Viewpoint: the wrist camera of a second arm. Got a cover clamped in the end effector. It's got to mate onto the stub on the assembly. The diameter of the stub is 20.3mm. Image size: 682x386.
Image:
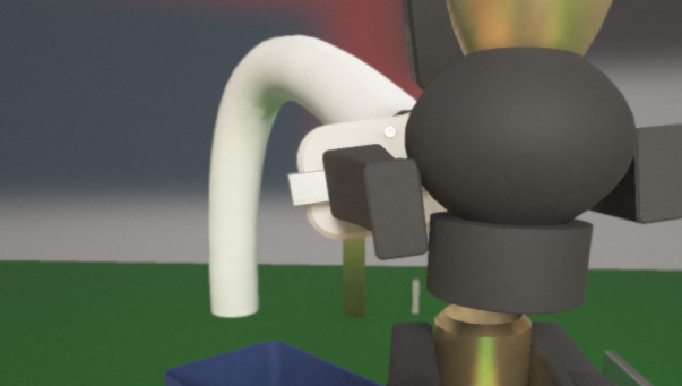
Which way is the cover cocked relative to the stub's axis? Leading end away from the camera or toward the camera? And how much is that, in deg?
Toward, 1°
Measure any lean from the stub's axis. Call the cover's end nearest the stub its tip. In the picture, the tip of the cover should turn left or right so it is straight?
right
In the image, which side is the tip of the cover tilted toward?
Left
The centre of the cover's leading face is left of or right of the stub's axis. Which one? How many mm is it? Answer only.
Right, 4 mm
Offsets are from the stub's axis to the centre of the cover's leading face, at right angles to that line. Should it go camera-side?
No.
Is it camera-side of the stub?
Yes.
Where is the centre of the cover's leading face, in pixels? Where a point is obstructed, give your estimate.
(503, 292)
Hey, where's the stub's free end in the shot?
(482, 311)
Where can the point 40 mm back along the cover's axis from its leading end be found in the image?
(521, 64)
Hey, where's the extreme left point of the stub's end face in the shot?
(444, 310)
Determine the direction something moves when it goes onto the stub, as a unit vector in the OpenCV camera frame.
[0.00, 0.98, 0.22]
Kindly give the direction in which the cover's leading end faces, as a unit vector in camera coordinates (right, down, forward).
[-0.04, 0.98, 0.21]
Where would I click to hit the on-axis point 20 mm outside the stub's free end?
(486, 216)
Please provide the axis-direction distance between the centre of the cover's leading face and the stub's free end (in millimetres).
7 mm
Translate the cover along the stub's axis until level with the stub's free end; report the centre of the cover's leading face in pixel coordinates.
(501, 328)
